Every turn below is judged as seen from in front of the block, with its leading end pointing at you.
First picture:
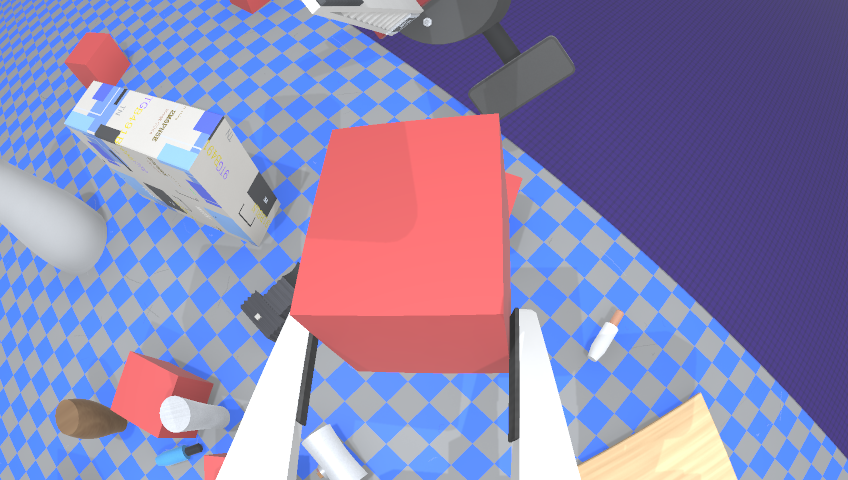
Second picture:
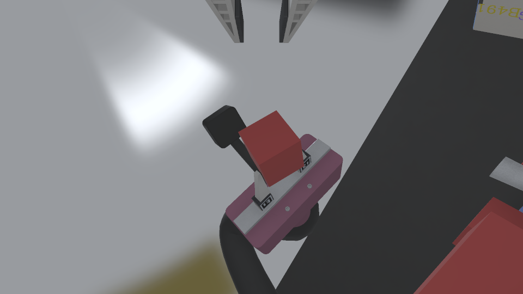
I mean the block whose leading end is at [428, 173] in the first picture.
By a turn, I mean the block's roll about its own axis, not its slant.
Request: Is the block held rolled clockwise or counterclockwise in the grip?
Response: clockwise
